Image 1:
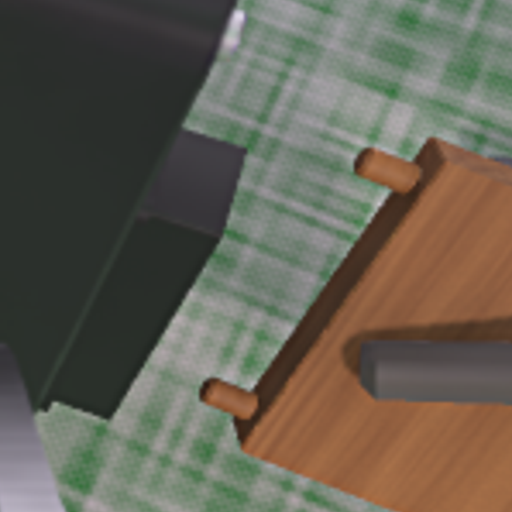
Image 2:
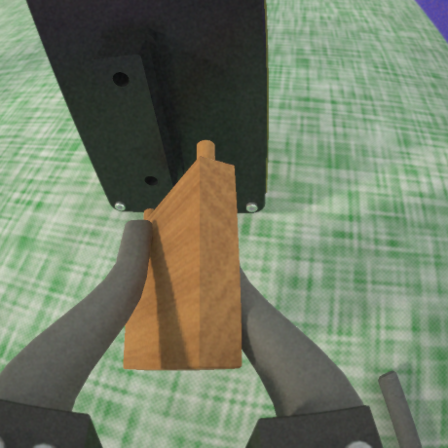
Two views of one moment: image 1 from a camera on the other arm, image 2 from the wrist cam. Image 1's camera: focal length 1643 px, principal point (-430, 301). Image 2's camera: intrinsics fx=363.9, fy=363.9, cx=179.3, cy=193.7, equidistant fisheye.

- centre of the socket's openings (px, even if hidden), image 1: (172, 297)
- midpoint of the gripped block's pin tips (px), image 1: (278, 279)
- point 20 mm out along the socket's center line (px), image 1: (321, 346)
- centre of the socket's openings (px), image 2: (137, 135)
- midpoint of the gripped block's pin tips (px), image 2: (173, 182)
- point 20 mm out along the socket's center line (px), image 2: (121, 183)
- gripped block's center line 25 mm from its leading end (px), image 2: (170, 267)
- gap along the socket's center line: 13.9 mm
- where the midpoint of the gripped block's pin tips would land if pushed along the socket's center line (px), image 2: (180, 149)
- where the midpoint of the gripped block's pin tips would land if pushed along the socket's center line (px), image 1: (180, 247)
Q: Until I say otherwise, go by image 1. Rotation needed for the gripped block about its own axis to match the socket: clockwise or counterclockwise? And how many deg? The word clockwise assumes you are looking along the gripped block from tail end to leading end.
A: counterclockwise, 33 degrees
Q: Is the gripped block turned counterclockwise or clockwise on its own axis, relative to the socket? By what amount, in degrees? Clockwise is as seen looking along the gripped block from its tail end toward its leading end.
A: clockwise, 33 degrees
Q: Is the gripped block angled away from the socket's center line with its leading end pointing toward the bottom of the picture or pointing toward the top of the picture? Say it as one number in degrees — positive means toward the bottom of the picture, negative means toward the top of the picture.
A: -3
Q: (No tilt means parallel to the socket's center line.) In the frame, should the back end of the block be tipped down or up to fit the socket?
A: up
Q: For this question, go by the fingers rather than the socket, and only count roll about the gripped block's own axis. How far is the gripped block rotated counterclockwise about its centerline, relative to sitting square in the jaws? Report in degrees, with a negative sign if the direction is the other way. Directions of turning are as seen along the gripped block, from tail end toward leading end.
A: -22
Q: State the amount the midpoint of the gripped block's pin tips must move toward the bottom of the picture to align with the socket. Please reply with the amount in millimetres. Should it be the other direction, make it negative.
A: +6.9
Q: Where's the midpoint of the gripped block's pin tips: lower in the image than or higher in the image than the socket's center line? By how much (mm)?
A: higher, 6.9 mm
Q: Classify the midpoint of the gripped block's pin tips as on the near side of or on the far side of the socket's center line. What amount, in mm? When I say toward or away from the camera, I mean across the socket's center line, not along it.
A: far side, 12.0 mm
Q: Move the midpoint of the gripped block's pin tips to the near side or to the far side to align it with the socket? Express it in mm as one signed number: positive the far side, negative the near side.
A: -12.0
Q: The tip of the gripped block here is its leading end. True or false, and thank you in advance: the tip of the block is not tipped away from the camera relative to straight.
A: True
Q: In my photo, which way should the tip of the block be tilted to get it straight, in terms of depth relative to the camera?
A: Away from the camera
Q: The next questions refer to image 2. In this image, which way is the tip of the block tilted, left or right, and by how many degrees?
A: Left, 9 degrees
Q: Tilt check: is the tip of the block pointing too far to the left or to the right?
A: left
